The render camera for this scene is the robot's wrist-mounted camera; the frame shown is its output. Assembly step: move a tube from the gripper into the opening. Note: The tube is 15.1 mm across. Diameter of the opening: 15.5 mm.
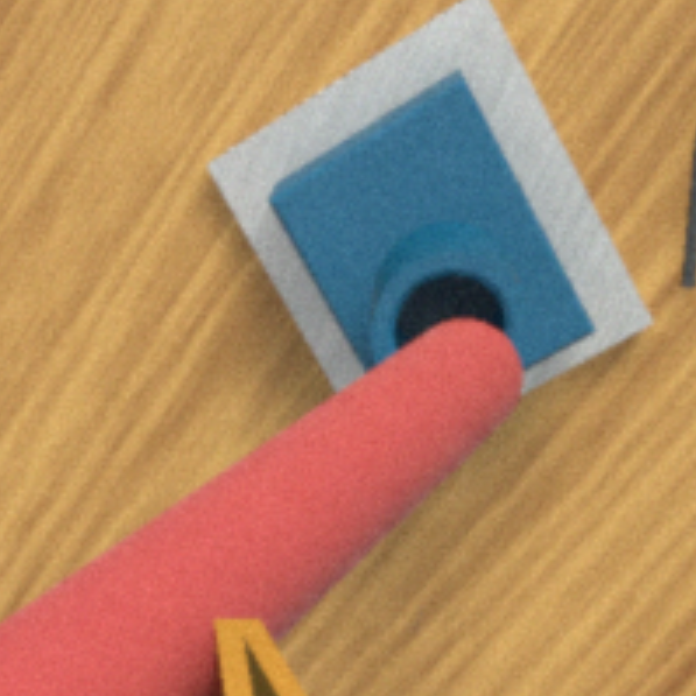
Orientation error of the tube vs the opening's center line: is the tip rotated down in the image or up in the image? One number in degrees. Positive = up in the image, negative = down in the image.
0

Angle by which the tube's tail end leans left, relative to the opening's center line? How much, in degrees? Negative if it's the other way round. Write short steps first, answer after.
Tip at [462, 379]
50 mm back along its center line: [343, 477]
If it were straight, that would be at [480, 491]
The difference has a component of 137.1 px left
At about 9.93 px/mm, that's 137.1 / 9.93 = 13.8 mm
Its tail end leans asin(13.8 / 50) = 16° that way, so its tip points right
=> 16
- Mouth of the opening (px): [449, 332]
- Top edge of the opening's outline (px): [455, 276]
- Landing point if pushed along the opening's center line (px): [455, 333]
